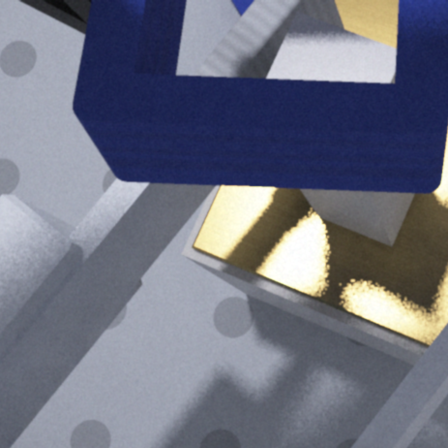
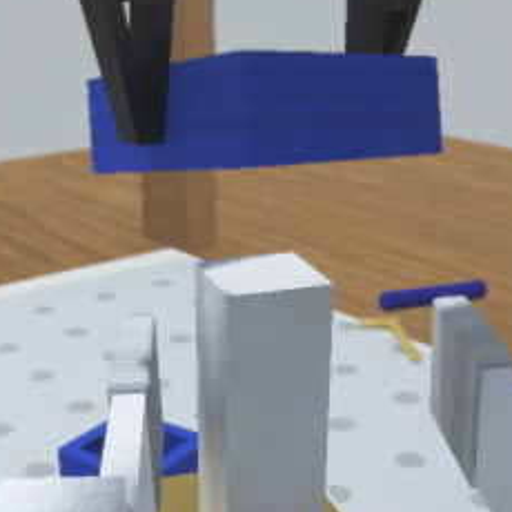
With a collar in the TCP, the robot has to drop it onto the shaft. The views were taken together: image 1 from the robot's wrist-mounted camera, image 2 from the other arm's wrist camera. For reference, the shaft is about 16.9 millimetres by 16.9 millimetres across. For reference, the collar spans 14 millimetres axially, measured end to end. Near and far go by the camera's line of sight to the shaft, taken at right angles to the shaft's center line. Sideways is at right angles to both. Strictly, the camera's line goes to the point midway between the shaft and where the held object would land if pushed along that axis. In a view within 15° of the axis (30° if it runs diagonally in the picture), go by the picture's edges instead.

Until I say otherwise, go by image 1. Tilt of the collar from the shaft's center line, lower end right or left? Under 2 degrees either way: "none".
Left

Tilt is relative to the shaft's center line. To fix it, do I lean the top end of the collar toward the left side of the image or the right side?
Left side

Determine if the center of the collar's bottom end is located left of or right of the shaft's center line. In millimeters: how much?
Left, 2.7 mm

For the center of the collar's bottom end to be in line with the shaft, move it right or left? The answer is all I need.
Right

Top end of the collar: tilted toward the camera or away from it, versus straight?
Away

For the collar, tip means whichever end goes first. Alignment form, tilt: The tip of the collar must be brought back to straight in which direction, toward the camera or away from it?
The tip must be brought back 8° away from the camera.

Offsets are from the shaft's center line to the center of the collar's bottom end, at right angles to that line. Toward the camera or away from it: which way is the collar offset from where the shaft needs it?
Toward

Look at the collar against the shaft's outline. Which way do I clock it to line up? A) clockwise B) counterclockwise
A

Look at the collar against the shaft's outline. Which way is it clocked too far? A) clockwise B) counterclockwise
B
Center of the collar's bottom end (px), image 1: [289, 47]
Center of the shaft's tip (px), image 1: [326, 83]
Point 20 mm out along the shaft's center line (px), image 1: [301, 20]
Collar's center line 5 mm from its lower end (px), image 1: [284, 22]
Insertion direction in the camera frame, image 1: [0.07, 0.16, 0.98]
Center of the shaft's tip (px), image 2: [261, 272]
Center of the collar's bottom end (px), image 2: [265, 163]
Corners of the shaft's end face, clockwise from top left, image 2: [195, 262], [293, 252], [333, 284], [226, 296]
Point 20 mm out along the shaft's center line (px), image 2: [262, 146]
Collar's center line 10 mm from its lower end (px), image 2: [261, 95]
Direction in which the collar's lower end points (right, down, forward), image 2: [0.06, 1.00, 0.06]
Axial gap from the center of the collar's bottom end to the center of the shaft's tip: 18.1 mm
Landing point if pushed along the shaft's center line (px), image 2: [264, 279]
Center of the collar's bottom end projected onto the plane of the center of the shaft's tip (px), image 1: [313, 100]

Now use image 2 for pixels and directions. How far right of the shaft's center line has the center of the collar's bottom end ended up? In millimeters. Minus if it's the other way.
0.4

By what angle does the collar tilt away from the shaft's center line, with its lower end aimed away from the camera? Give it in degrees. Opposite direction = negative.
-11

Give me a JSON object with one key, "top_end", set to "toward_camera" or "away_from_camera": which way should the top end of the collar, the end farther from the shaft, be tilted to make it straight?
{"top_end": "toward_camera"}

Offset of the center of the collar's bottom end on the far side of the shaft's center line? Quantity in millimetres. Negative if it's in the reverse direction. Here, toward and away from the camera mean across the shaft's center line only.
-3.1

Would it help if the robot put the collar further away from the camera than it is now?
Yes
